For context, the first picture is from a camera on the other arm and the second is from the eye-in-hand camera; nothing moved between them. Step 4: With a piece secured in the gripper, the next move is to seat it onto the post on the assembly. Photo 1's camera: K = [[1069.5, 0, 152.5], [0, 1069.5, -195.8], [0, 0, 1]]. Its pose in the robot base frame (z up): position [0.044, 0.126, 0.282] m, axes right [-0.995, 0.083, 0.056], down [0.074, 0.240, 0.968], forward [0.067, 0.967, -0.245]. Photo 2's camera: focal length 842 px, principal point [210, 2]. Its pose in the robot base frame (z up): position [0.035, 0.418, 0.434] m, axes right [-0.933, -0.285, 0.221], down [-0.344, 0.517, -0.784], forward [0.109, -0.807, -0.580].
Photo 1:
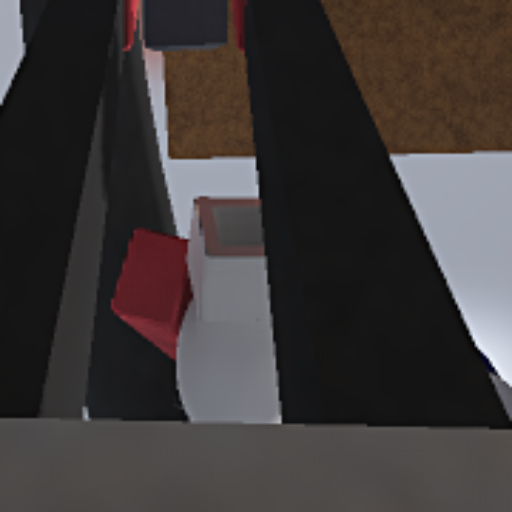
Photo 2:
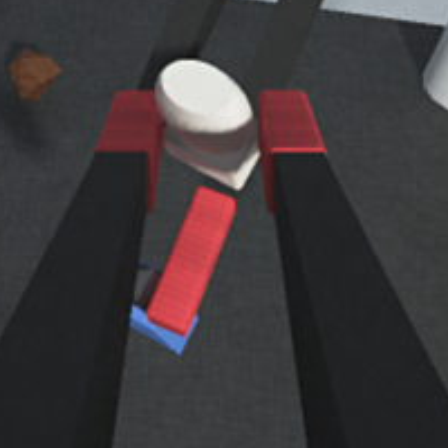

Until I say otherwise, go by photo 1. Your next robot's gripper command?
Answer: Swing the piece's rear end 5 degrees right, pivoting on its leading end. Shift the piece 13.0 mm left and 30.0 mm away from the camera. Then slide it straight on.
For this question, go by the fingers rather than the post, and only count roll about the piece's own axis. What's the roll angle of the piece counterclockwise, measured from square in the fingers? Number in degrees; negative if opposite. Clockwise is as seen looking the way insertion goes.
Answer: -30
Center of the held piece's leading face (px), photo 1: [264, 225]
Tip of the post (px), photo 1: [182, 44]
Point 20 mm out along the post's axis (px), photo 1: [181, 149]
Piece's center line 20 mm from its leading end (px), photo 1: [247, 343]
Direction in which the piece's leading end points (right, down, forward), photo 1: [0.09, -0.96, -0.27]
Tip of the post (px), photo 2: [118, 269]
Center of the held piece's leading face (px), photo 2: [216, 146]
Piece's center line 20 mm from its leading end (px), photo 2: [205, 112]
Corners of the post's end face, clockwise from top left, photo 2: [104, 250], [141, 271], [132, 288], [95, 266]
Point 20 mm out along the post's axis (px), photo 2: [103, 253]
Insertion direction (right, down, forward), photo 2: [0.04, 0.44, 0.90]
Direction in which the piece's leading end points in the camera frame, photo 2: [0.12, 0.48, 0.87]
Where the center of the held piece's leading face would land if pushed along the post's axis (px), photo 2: [218, 160]
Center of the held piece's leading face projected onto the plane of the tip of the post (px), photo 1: [267, 157]
